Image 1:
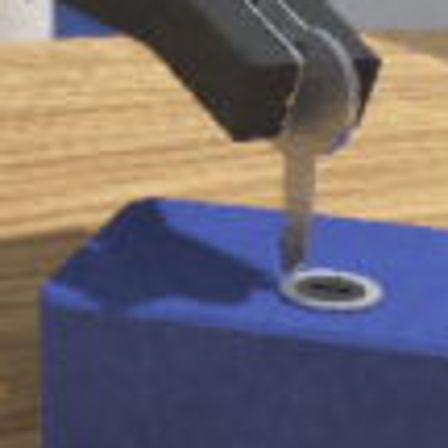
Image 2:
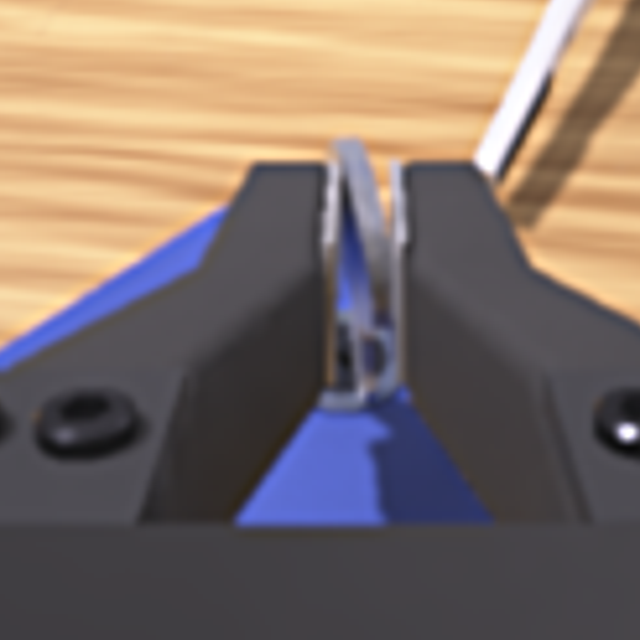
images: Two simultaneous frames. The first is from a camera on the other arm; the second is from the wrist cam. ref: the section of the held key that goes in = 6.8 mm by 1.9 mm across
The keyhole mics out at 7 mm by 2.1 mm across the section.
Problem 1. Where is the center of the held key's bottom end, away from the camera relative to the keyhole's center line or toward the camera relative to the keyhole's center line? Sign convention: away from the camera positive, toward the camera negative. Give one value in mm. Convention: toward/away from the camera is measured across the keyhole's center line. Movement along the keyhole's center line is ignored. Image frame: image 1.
4.2

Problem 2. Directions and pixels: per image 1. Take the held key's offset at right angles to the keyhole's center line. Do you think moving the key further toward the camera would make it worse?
No
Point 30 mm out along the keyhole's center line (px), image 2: [339, 205]
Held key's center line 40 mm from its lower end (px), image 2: [357, 185]
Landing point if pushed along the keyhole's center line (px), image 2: [367, 402]
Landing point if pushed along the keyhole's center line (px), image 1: [289, 277]
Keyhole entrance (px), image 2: [342, 357]
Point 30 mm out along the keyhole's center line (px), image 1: [342, 121]
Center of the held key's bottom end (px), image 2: [367, 397]

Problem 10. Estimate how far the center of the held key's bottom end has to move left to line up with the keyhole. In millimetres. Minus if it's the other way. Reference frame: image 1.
-7.4

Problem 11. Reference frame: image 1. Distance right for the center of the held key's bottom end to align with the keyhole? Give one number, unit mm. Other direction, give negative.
7.4

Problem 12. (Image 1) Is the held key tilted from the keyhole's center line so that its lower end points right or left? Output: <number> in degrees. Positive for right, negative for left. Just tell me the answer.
-1
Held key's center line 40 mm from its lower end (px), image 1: [305, 47]
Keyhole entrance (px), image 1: [330, 288]

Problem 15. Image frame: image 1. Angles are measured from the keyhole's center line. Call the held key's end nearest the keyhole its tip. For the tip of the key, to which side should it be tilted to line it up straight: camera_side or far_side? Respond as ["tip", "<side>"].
["tip", "far_side"]

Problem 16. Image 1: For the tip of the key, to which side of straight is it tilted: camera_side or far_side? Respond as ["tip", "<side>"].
["tip", "camera_side"]

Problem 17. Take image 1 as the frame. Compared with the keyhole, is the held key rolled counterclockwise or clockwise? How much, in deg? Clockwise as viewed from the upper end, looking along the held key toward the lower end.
Can't tell exactly from this view: probably between 46 degrees clockwise and 16 degrees clockwise. A closer look or another angle would help.
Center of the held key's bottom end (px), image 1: [290, 271]

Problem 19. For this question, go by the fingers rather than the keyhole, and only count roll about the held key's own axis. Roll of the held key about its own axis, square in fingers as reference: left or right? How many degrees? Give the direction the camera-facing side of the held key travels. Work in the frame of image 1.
Hard to tell from this view: probably between 0 degrees and 30 degrees right. A closer look or another angle would help.

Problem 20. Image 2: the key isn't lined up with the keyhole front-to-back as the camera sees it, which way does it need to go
back, away from the camera

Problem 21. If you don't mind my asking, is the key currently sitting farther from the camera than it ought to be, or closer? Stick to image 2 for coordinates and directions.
closer
